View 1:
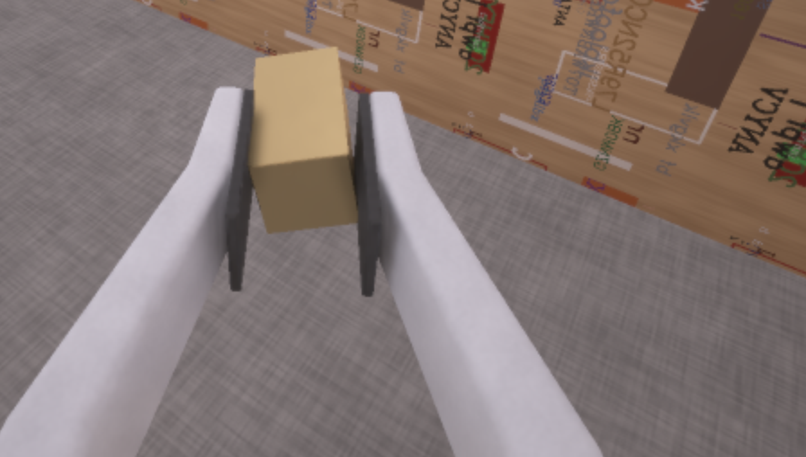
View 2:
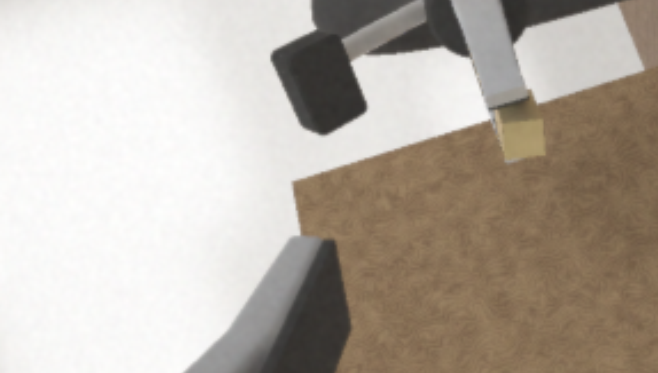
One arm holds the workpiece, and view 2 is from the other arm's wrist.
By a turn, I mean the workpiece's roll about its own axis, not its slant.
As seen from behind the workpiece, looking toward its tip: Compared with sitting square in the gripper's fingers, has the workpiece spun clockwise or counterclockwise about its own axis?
counterclockwise

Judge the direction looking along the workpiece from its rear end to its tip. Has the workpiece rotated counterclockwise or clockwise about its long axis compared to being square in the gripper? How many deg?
counterclockwise, 10 deg

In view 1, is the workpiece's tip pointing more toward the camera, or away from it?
away
